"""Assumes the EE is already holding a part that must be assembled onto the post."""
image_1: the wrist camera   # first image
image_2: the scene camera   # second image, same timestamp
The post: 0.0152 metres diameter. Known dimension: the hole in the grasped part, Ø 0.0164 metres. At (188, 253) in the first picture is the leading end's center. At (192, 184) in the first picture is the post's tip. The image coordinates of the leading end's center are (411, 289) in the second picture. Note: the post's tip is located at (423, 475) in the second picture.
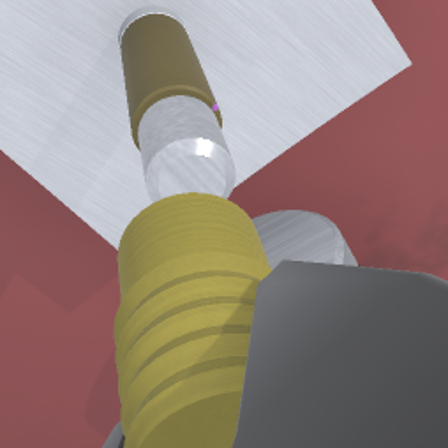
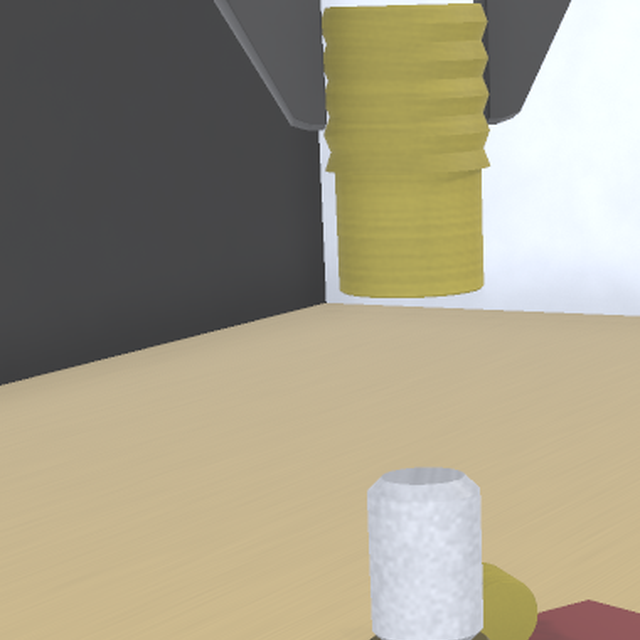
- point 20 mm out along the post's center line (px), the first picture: (210, 251)
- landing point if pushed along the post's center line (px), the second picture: (417, 469)
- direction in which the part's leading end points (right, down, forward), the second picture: [0.03, 0.96, 0.27]
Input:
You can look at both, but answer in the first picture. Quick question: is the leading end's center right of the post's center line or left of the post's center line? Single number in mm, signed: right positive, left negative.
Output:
-2.9
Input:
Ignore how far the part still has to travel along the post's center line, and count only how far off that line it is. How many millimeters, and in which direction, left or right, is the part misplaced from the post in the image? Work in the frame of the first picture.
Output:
2.9 mm, left
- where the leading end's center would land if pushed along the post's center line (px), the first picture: (170, 170)
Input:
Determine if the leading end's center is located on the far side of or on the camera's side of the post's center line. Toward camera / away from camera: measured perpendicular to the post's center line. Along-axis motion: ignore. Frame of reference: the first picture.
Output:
camera's side
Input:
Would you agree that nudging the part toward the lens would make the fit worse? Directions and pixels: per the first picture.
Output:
Yes
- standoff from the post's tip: 24.3 mm
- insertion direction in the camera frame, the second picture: [0.03, 0.96, 0.27]
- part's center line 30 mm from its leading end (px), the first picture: (225, 415)
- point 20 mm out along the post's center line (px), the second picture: (418, 326)
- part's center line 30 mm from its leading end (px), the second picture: (404, 55)
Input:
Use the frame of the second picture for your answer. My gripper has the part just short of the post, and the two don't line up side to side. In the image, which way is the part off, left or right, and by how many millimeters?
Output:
Left, 0.7 mm
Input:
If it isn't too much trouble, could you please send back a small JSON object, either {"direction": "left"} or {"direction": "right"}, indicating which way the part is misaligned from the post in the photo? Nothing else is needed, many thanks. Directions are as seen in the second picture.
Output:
{"direction": "left"}
